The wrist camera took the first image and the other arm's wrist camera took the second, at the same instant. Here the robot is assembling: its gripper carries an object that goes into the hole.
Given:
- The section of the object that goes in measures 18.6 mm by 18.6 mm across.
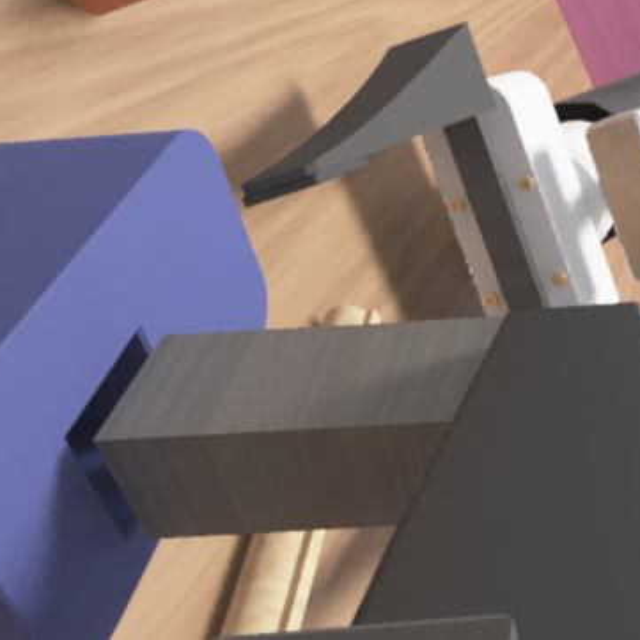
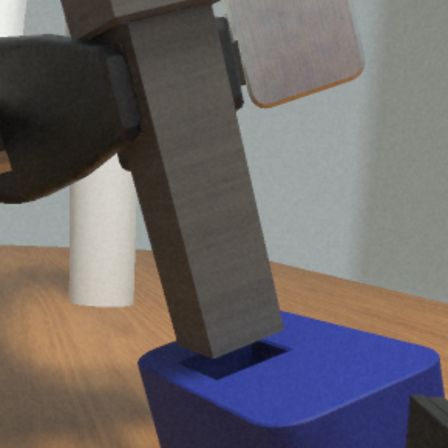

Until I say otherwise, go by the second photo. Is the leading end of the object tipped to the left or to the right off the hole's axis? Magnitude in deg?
1° right
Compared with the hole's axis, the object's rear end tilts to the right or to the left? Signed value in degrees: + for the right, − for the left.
-1
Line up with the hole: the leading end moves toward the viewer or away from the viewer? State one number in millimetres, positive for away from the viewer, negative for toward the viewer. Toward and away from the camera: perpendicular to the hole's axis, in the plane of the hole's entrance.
-1.8
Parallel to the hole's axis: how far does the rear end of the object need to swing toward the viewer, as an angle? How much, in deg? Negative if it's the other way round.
+1
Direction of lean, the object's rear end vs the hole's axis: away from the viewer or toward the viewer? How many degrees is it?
1° away
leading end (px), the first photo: [156, 434]
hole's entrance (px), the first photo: [134, 431]
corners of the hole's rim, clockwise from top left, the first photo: [140, 330], [187, 427], [128, 538], [68, 437]
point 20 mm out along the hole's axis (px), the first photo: [282, 420]
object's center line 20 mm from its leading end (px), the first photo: [305, 426]
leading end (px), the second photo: [229, 338]
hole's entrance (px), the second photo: [233, 356]
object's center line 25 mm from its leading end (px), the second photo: [203, 232]
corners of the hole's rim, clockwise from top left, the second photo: [179, 362], [248, 335], [290, 349], [217, 379]
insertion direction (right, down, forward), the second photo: [0.24, 0.91, 0.35]
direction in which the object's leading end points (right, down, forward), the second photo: [0.26, 0.91, 0.34]
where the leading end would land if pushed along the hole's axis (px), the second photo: [233, 353]
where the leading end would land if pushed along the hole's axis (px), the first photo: [126, 437]
